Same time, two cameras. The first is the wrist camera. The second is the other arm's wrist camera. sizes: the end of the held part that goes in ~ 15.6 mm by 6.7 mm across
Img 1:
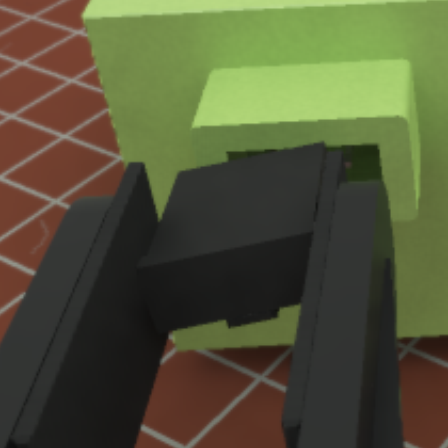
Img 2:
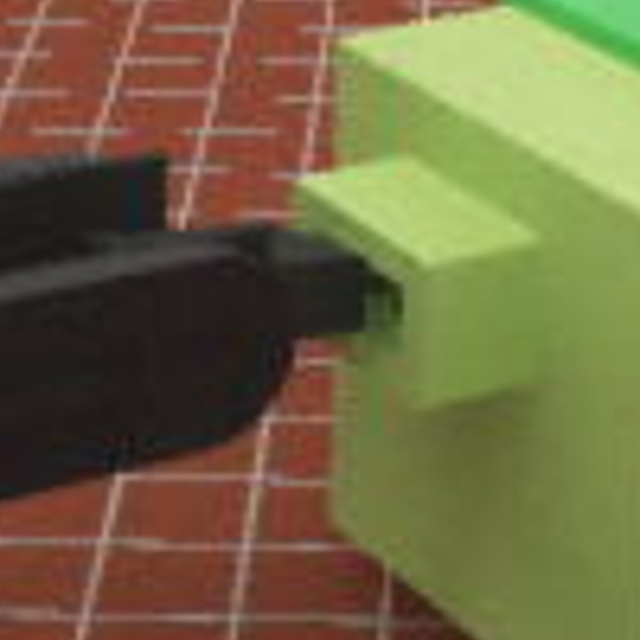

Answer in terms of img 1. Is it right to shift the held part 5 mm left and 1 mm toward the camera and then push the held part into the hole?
Not yet. That move goes the wrong way. Swing the held part's back end 9° away from the camera, pivoting on its leading end. Twist it 8° clockwise, as seen from its back end. Shift the held part 5 mm right and 1 mm toward the camera. Then slide it straight in.

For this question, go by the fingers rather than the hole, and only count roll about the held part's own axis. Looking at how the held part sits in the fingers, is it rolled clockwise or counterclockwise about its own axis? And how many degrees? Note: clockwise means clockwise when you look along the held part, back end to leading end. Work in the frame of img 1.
counterclockwise, 8°

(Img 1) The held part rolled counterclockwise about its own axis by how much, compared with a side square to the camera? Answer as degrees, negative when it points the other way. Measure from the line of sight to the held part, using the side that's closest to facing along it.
27
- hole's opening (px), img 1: (307, 175)
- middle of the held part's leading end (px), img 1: (260, 182)
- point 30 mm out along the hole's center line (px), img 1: (270, 378)
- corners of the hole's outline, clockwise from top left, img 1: (226, 151), (378, 143), (385, 197), (238, 205)
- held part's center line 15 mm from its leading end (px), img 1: (244, 255)
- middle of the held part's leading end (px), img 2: (316, 275)
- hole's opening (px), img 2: (355, 293)
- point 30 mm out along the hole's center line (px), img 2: (43, 369)
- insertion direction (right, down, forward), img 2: [0.83, -0.11, 0.54]
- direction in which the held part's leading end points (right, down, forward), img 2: [0.79, 0.02, 0.62]
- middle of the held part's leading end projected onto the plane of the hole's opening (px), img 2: (327, 272)
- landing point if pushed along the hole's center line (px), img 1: (262, 176)

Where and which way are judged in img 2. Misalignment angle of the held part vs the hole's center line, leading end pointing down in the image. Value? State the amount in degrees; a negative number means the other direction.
6

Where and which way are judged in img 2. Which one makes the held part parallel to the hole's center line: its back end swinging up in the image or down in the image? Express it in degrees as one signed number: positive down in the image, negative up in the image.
6
